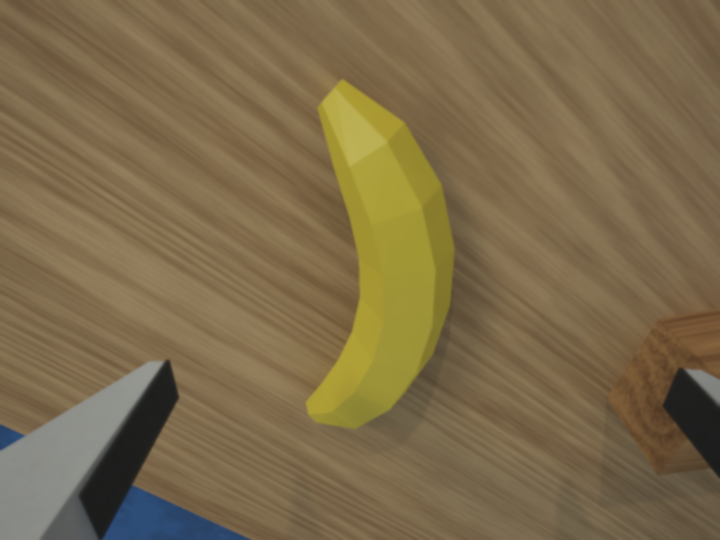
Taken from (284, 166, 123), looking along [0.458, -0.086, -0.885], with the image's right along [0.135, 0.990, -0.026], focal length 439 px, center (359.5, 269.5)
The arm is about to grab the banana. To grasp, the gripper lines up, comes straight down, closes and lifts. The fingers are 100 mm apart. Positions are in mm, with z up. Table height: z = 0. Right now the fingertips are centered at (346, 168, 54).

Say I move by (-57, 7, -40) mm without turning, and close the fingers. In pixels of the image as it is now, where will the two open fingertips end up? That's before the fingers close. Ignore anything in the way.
(192, 59) and (643, 58)

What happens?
The fingers miss it, and close on air.

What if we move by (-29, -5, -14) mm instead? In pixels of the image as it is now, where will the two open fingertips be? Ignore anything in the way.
(131, 226) and (626, 230)

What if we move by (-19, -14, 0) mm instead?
(68, 307) and (609, 314)

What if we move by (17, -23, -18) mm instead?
(143, 388) and (523, 394)
